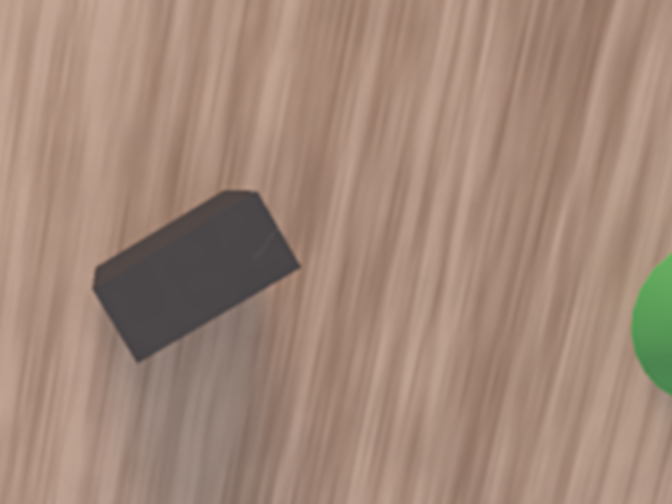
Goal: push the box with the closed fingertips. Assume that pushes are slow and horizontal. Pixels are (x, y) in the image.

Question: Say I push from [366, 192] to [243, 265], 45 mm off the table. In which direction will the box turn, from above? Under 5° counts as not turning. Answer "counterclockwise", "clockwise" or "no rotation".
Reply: clockwise
